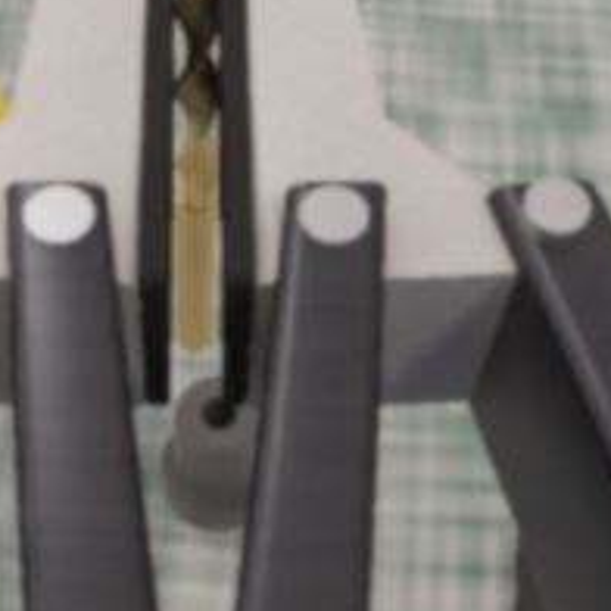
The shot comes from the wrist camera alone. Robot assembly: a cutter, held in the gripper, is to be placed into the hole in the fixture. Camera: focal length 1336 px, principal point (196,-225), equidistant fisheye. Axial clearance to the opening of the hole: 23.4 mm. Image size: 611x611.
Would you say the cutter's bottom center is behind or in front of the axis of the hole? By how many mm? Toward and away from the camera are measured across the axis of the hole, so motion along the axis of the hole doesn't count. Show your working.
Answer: Bottom at (194,338), hole at (219,413)
Gap along the axis ≈ 23.4 mm
Pushed straight in, it lands at (195,424)
Its miss has a component of 11.4 px toward the viewer
Scale that way ≈ 6.9 px/mm
Offset = 11.4 / 6.9 = 1.7 mm
Final answer: In front, 1.7 mm
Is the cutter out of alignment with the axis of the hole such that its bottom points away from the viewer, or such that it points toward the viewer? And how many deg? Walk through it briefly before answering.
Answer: Bottom at (194,338)
50 mm back along its center line: (196,35)
If it were straight, that would be at (194,50)
The difference has a component of 16.0 px away from the viewer
At about 8.85 px/mm, that's 16.0 / 8.85 = 1.8 mm
Its upper end leans asin(1.8 / 50) = 2° that way, so its bottom points toward the viewer
Final answer: Toward, 2°
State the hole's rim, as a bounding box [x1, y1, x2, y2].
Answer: [201, 397, 237, 429]
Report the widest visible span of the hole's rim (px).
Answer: 37 px
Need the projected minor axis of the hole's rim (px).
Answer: 32 px
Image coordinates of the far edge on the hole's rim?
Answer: (219,397)
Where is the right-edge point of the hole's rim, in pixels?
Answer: (238,413)
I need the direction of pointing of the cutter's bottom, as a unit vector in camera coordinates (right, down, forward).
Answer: [0.00, 0.82, 0.57]
